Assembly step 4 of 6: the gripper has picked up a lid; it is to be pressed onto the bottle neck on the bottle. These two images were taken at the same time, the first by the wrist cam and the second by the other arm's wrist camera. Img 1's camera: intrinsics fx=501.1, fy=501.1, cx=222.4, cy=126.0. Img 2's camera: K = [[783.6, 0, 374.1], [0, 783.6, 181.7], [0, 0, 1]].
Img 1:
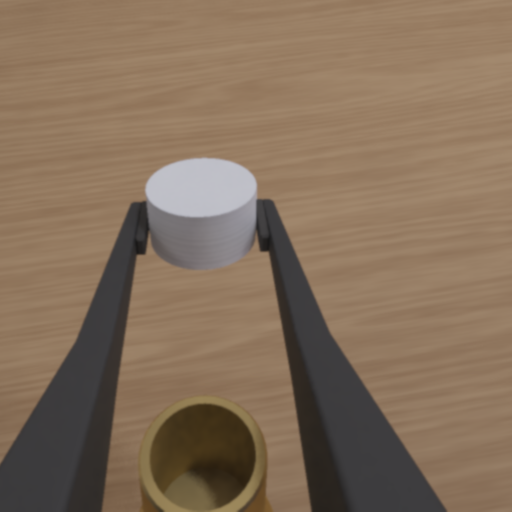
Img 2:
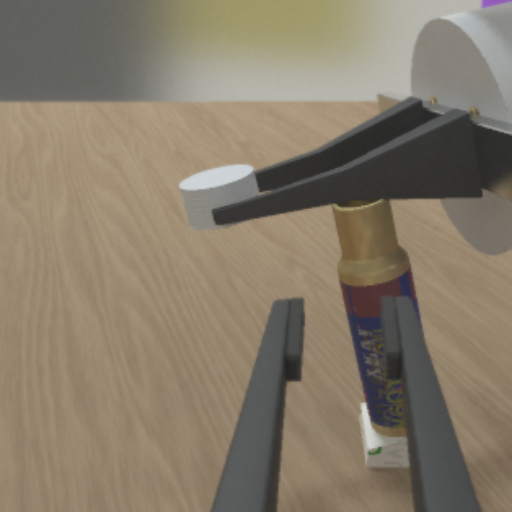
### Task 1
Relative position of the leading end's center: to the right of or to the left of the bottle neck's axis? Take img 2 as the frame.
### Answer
left
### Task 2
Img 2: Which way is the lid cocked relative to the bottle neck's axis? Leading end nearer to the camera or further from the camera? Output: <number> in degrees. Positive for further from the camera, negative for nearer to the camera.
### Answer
1
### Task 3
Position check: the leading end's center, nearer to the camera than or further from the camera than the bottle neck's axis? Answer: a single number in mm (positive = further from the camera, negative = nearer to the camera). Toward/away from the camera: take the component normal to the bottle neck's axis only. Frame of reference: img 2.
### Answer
-6.8
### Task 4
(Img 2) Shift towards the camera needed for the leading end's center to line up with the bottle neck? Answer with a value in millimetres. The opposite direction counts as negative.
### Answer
-6.8
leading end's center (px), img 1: (203, 235)
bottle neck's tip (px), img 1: (202, 452)
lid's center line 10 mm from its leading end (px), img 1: (201, 197)
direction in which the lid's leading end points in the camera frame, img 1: [0.02, 0.91, 0.42]
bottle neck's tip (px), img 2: (360, 199)
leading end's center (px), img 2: (226, 216)
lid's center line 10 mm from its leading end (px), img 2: (219, 186)
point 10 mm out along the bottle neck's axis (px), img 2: (354, 171)
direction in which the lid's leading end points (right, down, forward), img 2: [0.18, 0.94, 0.29]
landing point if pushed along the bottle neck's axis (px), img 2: (231, 235)
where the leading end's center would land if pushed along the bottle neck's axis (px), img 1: (203, 259)
